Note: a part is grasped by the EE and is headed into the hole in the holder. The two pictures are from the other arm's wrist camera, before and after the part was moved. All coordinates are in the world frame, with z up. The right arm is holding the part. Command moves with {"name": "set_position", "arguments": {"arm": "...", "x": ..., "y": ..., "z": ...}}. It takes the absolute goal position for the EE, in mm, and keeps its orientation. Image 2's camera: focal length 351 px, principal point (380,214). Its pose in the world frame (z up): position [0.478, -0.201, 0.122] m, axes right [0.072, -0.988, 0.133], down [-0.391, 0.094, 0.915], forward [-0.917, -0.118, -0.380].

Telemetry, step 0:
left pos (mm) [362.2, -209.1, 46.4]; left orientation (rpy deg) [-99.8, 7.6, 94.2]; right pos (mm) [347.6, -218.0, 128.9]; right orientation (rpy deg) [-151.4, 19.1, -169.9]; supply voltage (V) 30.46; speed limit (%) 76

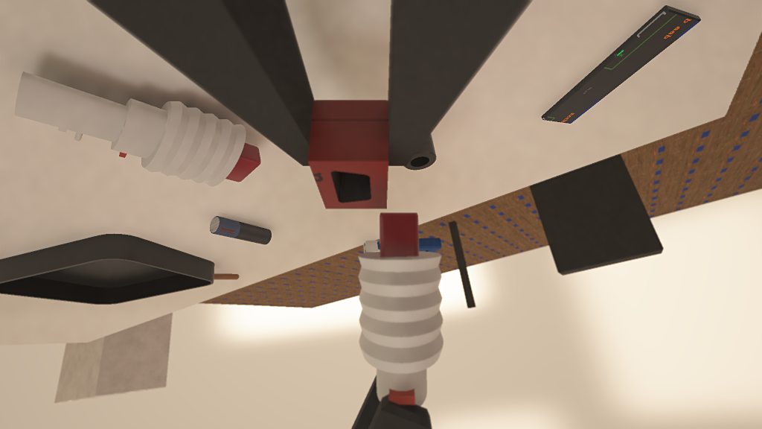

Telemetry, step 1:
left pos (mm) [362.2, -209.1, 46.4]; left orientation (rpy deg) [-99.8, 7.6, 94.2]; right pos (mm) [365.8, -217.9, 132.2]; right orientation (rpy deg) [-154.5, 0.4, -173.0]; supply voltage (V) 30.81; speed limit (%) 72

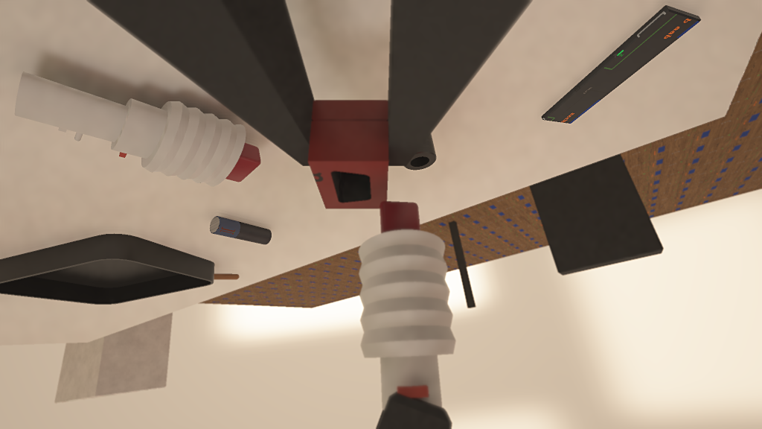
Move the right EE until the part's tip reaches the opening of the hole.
{"name": "set_position", "arguments": {"arm": "right", "x": 365.8, "y": -203.0, "z": 120.7}}
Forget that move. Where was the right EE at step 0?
[347.6, -218.0, 128.9]
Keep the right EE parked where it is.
{"name": "set_position", "arguments": {"arm": "right", "x": 365.8, "y": -217.9, "z": 132.2}}
